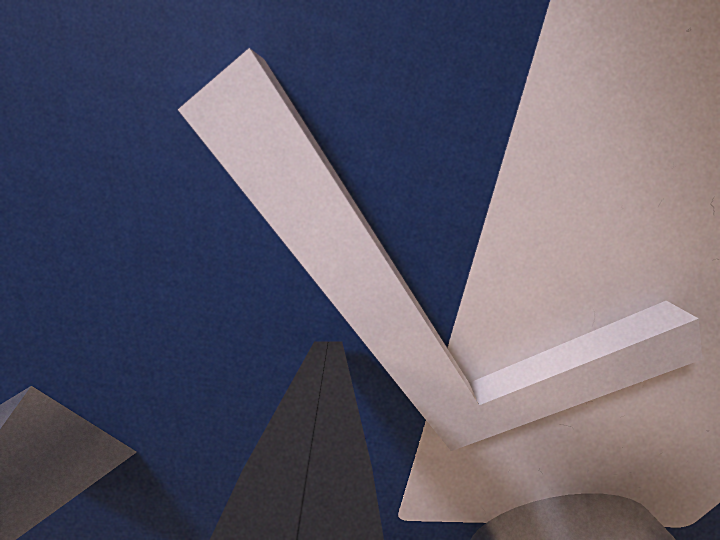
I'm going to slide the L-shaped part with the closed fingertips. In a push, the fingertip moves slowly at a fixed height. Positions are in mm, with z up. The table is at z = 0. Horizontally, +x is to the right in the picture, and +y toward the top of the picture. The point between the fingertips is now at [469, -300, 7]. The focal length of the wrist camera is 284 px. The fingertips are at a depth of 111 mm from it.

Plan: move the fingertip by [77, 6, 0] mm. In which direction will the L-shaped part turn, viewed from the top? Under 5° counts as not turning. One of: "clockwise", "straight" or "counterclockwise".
straight

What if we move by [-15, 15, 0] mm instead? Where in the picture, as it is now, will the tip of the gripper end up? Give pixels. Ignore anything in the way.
[287, 316]

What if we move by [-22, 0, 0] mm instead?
[273, 348]
